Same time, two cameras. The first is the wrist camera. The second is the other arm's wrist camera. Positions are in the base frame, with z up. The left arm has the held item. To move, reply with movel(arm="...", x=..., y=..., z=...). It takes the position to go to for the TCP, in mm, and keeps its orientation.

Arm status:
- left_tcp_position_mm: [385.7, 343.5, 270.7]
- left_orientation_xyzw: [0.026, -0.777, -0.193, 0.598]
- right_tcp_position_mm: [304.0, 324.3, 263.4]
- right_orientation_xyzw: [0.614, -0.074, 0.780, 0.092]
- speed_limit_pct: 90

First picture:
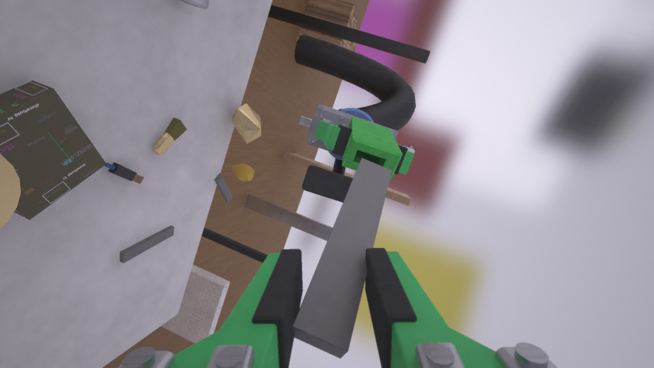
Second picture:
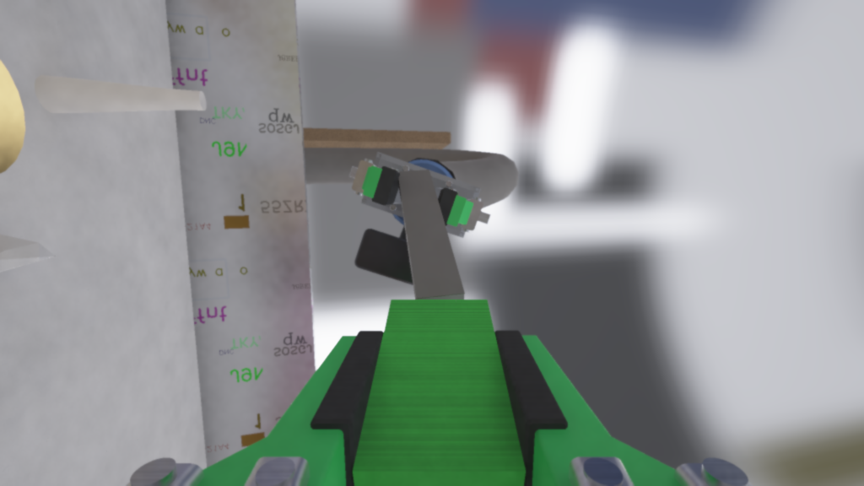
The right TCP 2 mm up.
movel(arm="right", x=304.0, y=324.3, z=265.4)

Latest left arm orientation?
[0.026, -0.777, -0.193, 0.598]
